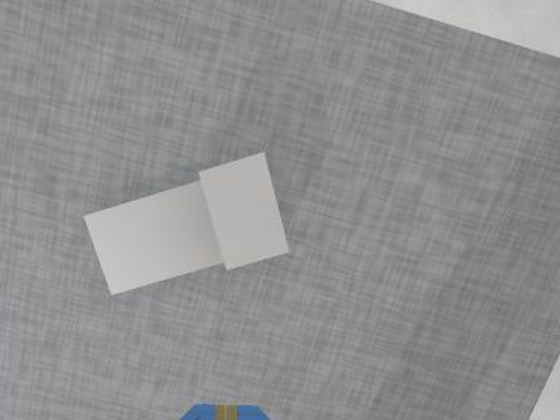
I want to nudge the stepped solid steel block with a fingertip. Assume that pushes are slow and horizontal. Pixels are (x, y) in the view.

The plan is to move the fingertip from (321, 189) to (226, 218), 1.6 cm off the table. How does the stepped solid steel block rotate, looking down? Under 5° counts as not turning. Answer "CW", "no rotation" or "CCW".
no rotation
